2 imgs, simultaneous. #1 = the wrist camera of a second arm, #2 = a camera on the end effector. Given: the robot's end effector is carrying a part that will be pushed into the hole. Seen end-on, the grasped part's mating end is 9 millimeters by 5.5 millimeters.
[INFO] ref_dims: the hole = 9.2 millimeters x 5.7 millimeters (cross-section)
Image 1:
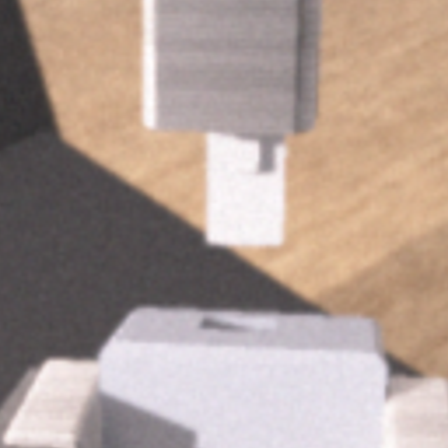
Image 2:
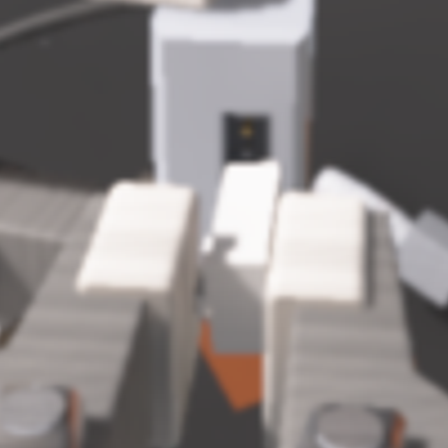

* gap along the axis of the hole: 10.2 mm
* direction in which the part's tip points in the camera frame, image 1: [-0.02, 0.97, 0.26]
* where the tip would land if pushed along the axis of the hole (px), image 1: (243, 319)
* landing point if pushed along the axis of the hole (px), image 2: (264, 153)
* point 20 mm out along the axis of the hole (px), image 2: (227, 244)
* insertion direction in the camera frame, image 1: [-0.02, 0.97, 0.25]
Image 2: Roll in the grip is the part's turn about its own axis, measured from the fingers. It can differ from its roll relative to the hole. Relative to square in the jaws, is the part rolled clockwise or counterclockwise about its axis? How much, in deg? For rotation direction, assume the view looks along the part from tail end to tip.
counterclockwise, 6°
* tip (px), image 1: (244, 240)
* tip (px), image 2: (257, 199)
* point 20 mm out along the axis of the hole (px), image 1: (240, 163)
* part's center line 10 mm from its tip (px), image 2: (248, 251)
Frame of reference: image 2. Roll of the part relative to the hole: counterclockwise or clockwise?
counterclockwise
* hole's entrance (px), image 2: (245, 149)
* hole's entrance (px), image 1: (237, 324)
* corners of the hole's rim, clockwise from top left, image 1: (204, 316), (276, 319), (272, 332), (197, 328)
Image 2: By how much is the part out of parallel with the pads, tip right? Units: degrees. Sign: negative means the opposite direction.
0
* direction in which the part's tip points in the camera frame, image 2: [0.08, -0.44, 0.89]
